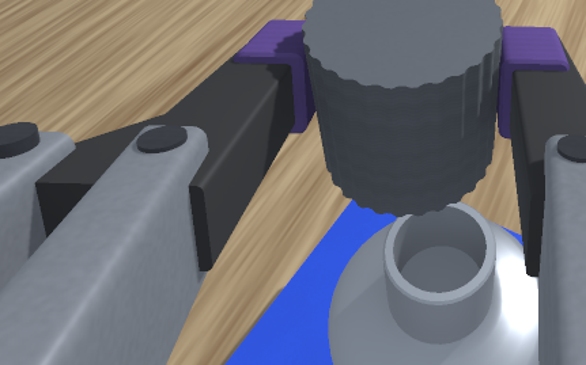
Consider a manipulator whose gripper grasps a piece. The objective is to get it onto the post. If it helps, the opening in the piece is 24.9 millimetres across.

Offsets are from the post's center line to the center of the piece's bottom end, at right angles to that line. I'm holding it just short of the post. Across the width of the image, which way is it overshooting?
To the left.
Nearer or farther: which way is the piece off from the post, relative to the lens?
Nearer
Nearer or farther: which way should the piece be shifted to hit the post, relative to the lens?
Farther
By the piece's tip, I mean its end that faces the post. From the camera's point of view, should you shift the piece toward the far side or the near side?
The far side
